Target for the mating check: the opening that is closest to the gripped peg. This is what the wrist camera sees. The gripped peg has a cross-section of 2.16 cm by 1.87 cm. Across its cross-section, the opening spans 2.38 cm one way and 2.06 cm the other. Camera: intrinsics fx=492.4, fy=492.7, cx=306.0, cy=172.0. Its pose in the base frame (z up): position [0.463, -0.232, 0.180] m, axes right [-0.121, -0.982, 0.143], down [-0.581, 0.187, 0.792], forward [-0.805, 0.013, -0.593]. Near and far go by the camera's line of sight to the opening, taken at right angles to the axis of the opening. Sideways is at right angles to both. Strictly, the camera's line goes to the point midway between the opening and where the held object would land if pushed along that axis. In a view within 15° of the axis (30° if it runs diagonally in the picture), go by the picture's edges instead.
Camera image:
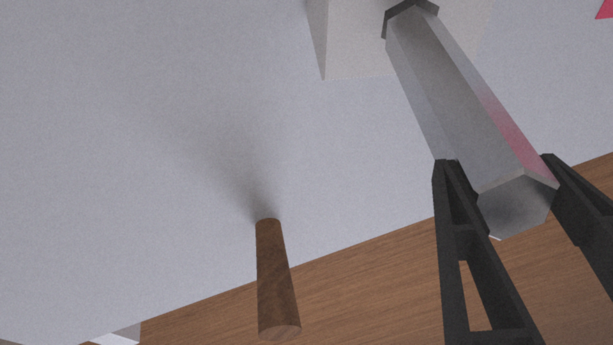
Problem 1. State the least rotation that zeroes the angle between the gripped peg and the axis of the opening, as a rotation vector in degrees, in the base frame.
[2, -15, 0]

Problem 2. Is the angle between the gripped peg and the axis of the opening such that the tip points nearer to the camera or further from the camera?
Further

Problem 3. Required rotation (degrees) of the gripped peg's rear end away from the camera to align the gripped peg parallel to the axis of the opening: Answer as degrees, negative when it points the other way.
15

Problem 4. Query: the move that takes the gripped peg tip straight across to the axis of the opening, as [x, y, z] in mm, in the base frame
[-0.3, -1.2, 0.0]

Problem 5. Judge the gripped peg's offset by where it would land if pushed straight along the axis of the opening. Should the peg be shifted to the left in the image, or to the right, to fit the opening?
It should be shifted to the right.

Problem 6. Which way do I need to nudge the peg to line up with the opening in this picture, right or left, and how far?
Right, 1 mm

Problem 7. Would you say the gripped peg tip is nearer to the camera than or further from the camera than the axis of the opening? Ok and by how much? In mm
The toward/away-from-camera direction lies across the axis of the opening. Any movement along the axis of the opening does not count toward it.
Nearer, 1 mm

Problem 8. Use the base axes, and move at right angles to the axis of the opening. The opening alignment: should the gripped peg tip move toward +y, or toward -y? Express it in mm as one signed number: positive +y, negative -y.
-1

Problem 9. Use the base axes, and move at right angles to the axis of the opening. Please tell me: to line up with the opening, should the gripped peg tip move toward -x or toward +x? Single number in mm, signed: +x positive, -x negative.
0

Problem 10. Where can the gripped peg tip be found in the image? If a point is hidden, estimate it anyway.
[410, 32]

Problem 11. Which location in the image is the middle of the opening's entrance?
[409, 22]

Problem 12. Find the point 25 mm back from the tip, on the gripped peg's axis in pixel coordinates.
[428, 63]

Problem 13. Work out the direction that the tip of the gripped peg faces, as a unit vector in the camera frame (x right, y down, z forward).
[-0.06, -0.62, 0.78]

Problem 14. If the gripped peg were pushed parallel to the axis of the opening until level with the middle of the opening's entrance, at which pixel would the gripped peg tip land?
[406, 22]

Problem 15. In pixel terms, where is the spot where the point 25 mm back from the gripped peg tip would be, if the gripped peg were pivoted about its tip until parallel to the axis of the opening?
[430, 78]

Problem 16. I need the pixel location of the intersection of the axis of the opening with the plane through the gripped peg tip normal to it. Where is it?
[414, 32]
